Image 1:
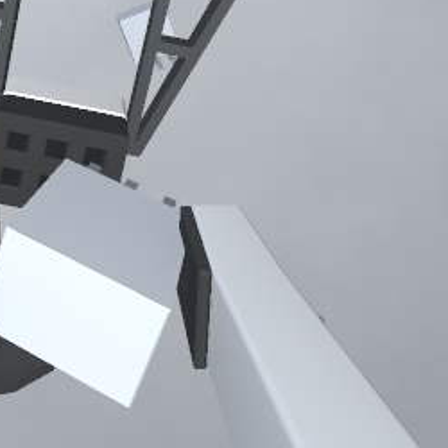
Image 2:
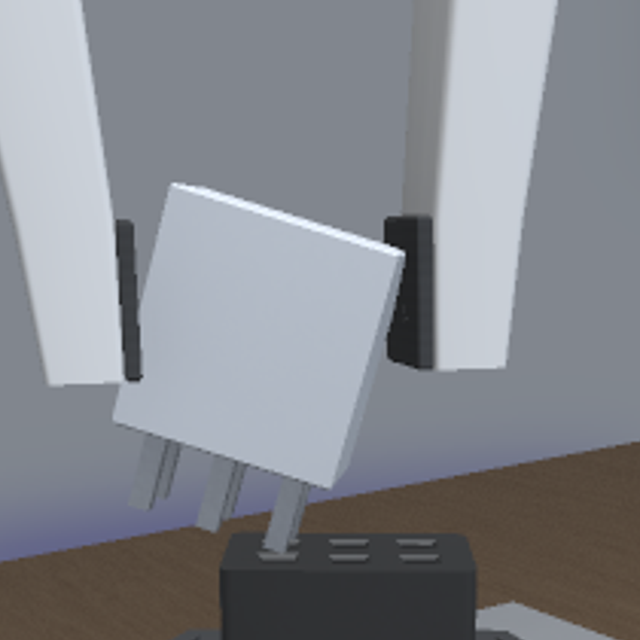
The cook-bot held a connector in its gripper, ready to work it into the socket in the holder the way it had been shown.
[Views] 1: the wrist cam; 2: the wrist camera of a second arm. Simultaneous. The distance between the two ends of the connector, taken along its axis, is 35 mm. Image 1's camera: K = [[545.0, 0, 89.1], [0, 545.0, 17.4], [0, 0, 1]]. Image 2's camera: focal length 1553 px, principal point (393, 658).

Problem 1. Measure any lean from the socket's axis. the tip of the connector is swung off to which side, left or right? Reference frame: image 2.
left
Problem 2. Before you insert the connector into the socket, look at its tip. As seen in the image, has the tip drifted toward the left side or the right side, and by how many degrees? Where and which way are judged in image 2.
The left side, 16 degrees
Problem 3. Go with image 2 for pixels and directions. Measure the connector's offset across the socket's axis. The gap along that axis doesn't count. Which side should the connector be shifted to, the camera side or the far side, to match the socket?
The camera side, 4 mm.
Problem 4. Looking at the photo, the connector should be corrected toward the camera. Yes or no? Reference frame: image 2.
Yes
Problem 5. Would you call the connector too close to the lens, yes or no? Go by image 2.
No
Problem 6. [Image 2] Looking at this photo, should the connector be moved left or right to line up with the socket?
It should be moved right.
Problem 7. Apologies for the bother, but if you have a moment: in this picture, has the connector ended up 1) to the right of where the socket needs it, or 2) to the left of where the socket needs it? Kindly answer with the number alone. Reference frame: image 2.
2
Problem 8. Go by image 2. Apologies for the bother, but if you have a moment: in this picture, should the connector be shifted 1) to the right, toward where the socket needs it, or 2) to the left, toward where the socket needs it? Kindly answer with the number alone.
1
